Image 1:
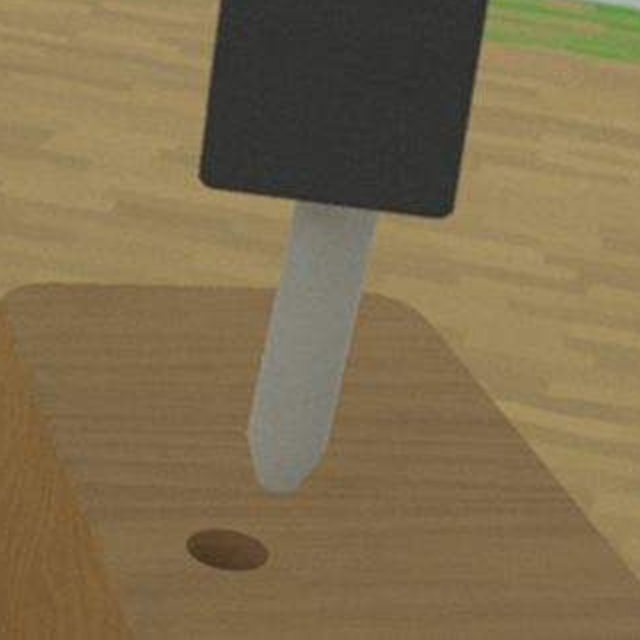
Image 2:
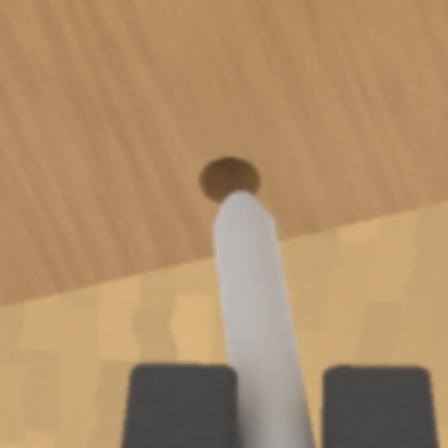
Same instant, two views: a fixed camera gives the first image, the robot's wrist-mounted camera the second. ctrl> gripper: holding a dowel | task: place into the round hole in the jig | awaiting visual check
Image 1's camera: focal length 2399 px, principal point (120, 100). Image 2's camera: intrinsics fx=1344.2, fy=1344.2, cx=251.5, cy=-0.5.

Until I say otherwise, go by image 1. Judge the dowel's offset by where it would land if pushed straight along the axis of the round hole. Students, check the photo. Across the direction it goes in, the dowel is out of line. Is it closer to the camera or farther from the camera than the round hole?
Closer
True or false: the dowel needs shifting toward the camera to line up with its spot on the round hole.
False
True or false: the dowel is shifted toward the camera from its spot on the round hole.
True
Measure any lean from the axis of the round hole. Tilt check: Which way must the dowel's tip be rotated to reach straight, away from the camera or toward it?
The tip must be rotated 6° toward the camera.
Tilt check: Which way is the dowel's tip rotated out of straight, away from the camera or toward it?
The tip is rotated 6° away from the camera.
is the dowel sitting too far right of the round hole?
yes
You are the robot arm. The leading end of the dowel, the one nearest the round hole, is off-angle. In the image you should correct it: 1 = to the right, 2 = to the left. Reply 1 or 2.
1
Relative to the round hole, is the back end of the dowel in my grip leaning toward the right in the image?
Yes
